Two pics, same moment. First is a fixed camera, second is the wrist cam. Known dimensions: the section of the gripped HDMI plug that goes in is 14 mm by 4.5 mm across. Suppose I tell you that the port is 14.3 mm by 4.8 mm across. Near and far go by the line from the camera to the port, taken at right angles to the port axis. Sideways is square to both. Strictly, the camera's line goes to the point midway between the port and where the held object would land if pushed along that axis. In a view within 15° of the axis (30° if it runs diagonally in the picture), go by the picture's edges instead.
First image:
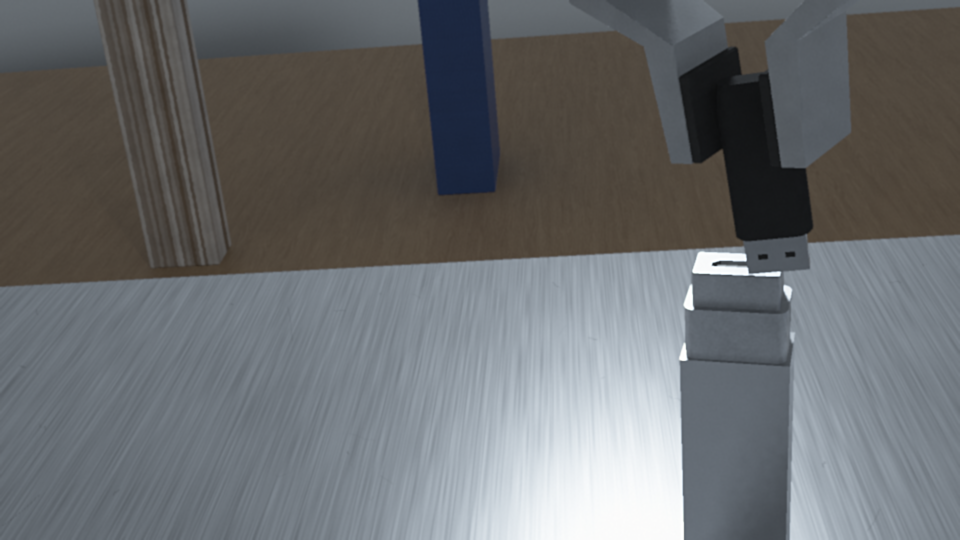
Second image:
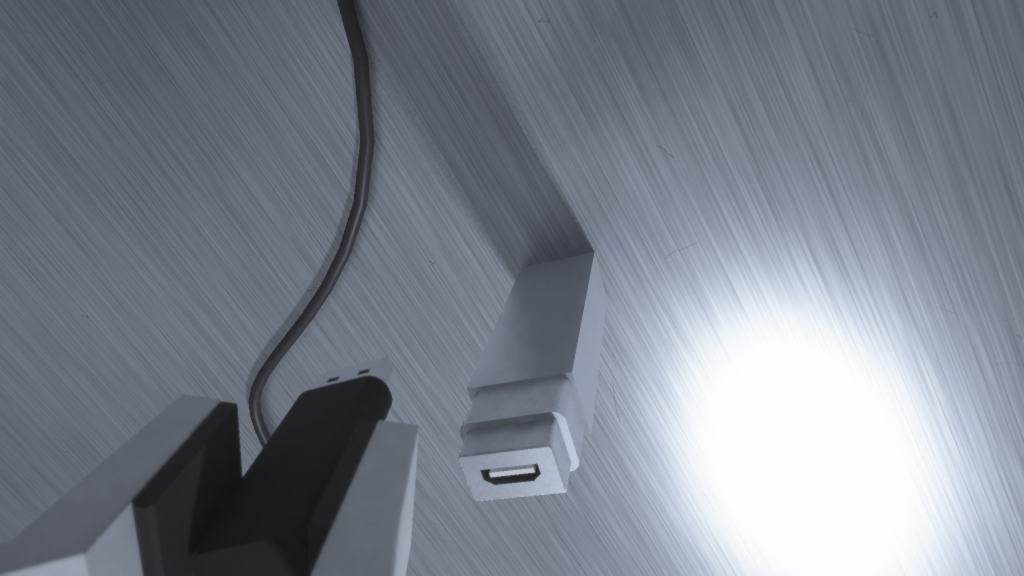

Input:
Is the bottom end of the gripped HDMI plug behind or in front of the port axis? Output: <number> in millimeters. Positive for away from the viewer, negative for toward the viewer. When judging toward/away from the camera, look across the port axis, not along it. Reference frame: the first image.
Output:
-43.6

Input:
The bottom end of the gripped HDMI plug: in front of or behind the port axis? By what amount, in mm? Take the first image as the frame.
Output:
In front, 43.6 mm

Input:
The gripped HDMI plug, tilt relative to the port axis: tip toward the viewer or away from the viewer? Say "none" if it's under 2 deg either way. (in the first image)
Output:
none

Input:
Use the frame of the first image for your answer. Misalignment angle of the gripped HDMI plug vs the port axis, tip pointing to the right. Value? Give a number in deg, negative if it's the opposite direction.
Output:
8.1

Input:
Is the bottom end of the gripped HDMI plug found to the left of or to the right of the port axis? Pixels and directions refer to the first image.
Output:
Right
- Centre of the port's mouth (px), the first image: [738, 264]
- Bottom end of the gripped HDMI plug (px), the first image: [779, 268]
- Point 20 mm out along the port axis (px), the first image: [738, 195]
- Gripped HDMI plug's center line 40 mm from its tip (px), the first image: [756, 103]
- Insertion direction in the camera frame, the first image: [0.08, 0.91, 0.41]
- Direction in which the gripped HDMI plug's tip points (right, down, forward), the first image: [0.22, 0.90, 0.37]
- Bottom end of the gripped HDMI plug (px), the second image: [359, 374]
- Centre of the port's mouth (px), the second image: [511, 475]
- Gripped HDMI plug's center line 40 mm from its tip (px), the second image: [272, 530]
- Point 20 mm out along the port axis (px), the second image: [492, 541]
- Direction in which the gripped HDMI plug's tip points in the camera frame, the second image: [0.06, -0.38, 0.92]
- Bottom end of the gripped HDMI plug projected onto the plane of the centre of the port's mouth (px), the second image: [394, 328]
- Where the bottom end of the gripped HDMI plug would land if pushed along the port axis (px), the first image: [778, 339]
